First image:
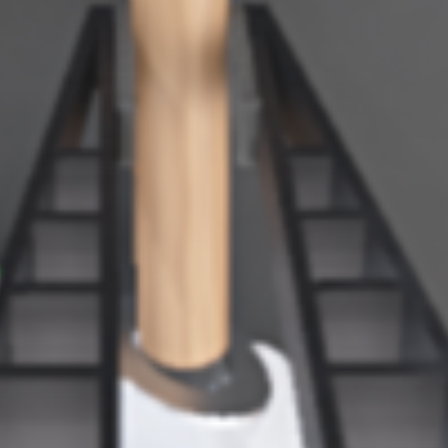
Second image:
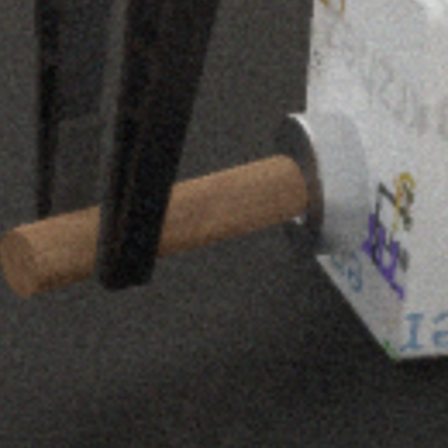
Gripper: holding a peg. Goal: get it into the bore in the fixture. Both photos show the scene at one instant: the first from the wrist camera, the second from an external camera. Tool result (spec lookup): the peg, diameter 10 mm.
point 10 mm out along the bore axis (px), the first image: (215, 284)
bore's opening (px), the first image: (184, 353)
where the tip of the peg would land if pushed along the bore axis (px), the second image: (298, 186)
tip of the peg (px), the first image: (183, 339)
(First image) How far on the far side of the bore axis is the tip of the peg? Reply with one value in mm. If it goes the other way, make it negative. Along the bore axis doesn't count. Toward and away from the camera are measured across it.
0
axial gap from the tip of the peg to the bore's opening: 2 mm
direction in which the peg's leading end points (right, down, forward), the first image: [0.03, 0.93, 0.36]
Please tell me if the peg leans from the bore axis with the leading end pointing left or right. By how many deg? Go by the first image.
right, 20°
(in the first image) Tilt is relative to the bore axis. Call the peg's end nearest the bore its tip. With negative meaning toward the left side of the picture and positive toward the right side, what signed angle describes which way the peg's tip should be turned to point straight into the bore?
-20°
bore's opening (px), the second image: (296, 185)
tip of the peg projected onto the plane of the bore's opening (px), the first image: (177, 352)
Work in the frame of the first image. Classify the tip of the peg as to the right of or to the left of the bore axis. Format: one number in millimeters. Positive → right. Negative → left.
-1
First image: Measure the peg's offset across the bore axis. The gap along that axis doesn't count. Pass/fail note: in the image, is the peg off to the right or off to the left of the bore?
Off to the left
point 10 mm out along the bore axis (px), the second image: (236, 189)
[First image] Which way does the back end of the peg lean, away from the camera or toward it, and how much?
Toward the camera, 7 degrees.
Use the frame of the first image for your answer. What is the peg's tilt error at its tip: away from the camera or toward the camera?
The tip is off by 7° away from the camera.
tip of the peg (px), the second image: (286, 187)
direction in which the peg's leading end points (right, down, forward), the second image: [0.84, -0.13, 0.53]
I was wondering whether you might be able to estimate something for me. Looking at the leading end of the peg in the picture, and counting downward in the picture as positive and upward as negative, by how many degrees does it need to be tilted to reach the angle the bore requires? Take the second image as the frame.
+9°
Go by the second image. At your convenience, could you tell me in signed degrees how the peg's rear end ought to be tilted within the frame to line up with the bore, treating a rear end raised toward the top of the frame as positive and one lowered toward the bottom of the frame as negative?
+9°
